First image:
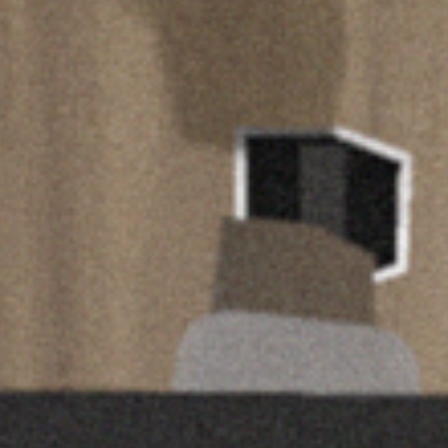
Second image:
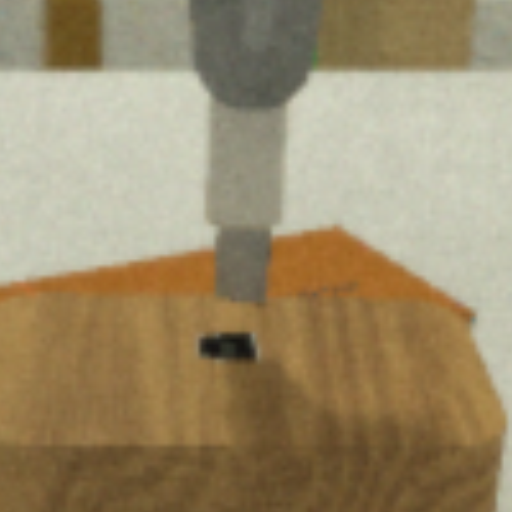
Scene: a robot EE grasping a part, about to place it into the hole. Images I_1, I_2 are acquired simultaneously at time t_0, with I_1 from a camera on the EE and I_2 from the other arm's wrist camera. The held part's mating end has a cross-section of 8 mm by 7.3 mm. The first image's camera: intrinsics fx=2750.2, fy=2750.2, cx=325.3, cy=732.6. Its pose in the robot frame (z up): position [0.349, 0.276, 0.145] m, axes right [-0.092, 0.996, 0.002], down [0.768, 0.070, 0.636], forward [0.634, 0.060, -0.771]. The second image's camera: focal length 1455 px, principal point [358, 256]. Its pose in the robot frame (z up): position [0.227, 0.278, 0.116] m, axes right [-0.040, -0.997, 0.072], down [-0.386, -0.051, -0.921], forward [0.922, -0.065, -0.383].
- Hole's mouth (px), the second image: [227, 346]
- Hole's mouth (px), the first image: [322, 212]

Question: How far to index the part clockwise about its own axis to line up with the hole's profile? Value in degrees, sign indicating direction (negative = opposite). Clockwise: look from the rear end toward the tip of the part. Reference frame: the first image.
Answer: -7

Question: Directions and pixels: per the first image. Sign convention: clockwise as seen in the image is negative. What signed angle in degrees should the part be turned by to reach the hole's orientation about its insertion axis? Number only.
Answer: 7
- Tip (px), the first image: [288, 296]
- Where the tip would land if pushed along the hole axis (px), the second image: [239, 348]
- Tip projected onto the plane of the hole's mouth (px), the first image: [290, 203]
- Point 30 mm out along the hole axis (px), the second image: [236, 149]
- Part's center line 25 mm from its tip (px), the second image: [249, 123]
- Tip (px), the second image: [241, 291]

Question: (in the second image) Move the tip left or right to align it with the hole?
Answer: Left

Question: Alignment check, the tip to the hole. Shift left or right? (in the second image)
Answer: Left
